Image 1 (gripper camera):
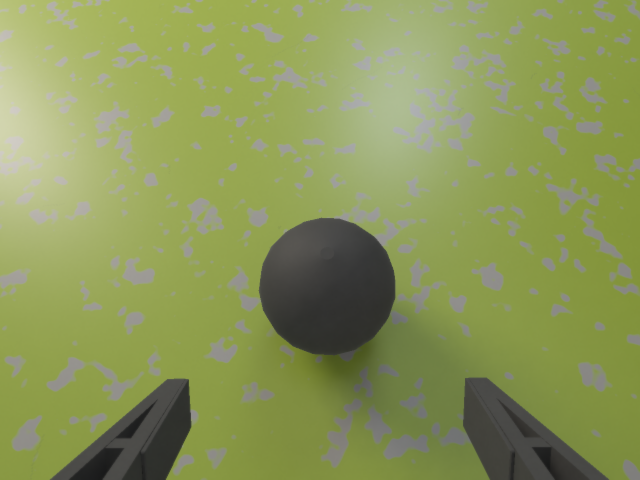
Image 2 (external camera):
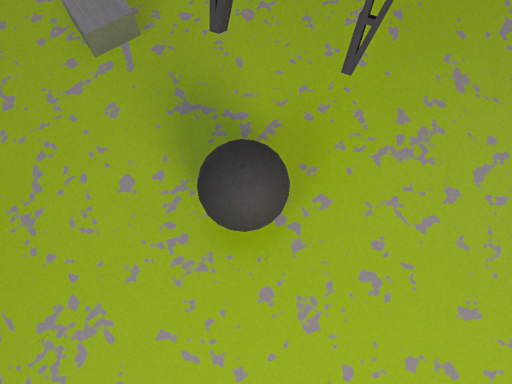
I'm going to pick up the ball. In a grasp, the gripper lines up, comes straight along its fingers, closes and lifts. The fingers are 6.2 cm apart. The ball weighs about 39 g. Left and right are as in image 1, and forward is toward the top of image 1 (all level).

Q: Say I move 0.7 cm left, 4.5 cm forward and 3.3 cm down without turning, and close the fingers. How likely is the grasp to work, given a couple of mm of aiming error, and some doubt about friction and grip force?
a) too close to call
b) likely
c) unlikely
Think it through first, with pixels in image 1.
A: Open fingertips: (211, 284) and (399, 283)
Their height above the table: 4.3 cm
Way in: clear.
The fingers overlap it by 0.6 cm from their tips.
They meet a corner or a slope.
That's too steep for friction to hold.
Answer: c
